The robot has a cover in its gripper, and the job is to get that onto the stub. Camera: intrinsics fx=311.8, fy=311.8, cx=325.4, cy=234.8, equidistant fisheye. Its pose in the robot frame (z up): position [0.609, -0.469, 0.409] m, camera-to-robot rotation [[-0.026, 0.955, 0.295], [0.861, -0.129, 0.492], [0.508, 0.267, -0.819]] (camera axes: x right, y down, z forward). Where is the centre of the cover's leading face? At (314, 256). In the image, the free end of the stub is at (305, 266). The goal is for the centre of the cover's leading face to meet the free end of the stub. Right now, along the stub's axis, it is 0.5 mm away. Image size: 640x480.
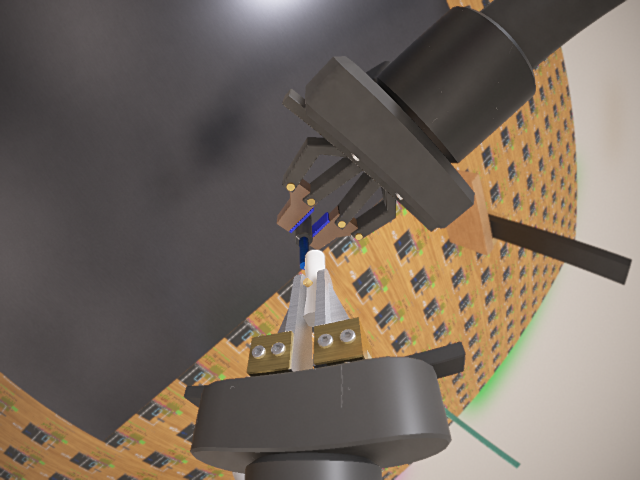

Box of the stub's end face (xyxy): [299, 262, 310, 269]
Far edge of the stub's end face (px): (305, 269)
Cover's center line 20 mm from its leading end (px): (314, 283)
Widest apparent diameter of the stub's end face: 11 px
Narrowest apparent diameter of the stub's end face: 8 px
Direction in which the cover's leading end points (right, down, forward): [-0.02, -0.59, 0.81]
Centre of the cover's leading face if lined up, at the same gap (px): (305, 266)
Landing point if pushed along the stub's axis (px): (314, 256)
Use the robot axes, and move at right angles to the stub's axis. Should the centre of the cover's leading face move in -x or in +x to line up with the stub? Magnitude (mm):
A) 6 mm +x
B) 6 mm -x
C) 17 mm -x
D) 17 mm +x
A
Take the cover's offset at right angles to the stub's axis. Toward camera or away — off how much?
6 mm toward the camera.
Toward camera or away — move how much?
6 mm away from the camera.
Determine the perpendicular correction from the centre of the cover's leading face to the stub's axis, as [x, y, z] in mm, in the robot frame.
[6.4, -3.8, -4.1]
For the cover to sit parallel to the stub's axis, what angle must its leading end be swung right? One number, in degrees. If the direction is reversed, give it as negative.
-4
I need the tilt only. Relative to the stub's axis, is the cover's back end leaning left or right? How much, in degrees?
4° left
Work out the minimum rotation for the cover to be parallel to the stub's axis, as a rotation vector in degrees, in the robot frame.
[-3, -1, 1]
